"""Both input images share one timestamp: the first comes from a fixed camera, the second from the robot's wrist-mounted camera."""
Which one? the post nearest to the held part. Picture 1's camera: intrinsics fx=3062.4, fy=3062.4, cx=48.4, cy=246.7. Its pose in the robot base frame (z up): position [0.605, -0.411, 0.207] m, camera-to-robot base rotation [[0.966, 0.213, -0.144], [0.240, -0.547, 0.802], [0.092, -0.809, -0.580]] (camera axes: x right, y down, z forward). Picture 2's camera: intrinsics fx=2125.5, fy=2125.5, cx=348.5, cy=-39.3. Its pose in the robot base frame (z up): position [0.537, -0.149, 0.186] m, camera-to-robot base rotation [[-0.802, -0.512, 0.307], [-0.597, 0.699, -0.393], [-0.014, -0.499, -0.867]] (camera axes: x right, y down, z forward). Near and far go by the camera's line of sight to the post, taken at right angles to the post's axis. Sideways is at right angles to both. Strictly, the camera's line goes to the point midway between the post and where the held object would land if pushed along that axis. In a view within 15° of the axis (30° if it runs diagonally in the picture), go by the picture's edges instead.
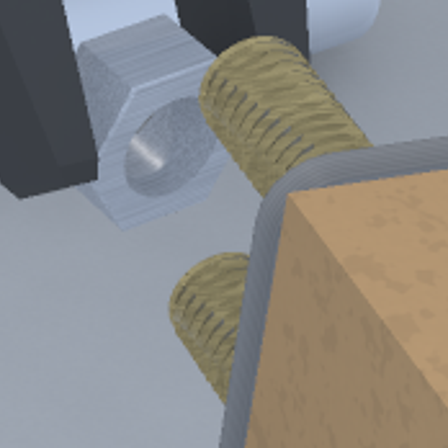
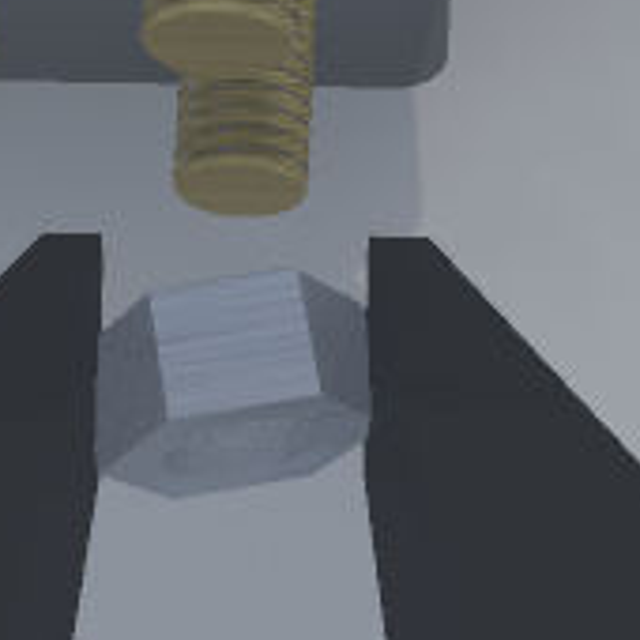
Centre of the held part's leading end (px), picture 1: [171, 147]
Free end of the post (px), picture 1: [217, 294]
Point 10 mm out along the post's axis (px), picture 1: [173, 230]
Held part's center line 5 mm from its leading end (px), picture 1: [140, 119]
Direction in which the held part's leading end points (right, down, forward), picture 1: [0.55, 0.53, -0.64]
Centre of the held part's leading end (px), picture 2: [222, 323]
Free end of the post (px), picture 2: [239, 192]
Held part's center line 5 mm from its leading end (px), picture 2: [235, 396]
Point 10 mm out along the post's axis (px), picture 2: [232, 326]
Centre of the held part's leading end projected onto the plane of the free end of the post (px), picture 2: [233, 147]
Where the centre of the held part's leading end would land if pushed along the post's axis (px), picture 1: [227, 225]
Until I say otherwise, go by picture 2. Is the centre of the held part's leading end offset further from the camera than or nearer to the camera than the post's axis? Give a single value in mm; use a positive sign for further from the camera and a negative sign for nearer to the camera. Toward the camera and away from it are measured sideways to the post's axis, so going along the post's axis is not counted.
-7.4
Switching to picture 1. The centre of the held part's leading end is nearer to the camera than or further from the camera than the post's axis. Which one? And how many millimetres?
6.2 mm nearer
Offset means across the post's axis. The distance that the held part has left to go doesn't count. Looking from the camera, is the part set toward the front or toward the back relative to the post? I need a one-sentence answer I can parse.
It is set toward the front.
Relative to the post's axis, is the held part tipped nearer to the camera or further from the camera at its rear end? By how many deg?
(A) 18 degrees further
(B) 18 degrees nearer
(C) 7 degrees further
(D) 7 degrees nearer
D
